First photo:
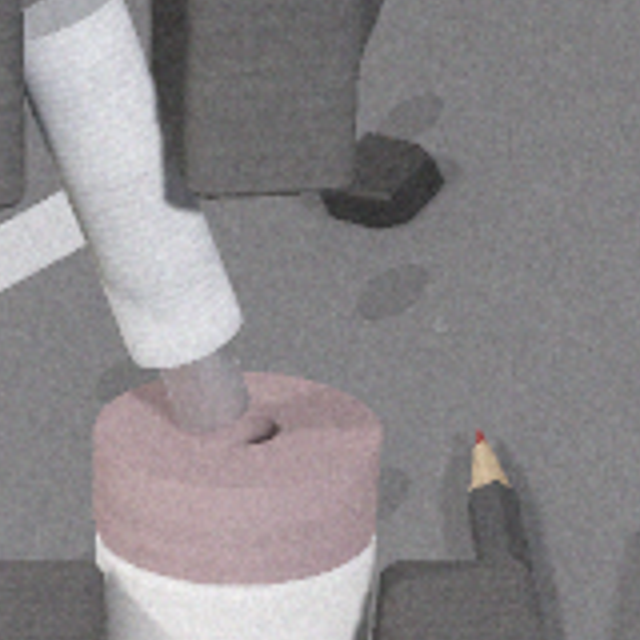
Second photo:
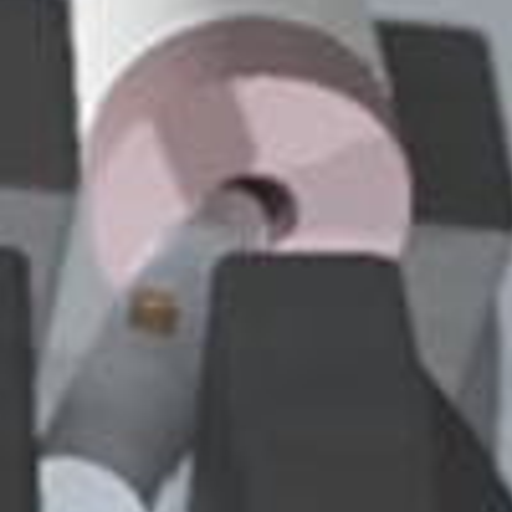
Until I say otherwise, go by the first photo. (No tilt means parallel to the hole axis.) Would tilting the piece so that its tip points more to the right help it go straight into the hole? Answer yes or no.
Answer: no
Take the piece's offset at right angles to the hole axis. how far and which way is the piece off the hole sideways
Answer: 1.4 mm left
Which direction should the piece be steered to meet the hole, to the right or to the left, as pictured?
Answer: It should be steered to the right.
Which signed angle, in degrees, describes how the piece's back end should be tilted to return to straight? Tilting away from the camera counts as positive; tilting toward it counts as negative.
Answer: +5°
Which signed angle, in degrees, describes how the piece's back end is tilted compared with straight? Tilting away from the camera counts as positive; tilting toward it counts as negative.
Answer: -5°
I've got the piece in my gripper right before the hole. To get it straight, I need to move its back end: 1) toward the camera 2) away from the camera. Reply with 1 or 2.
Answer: 2
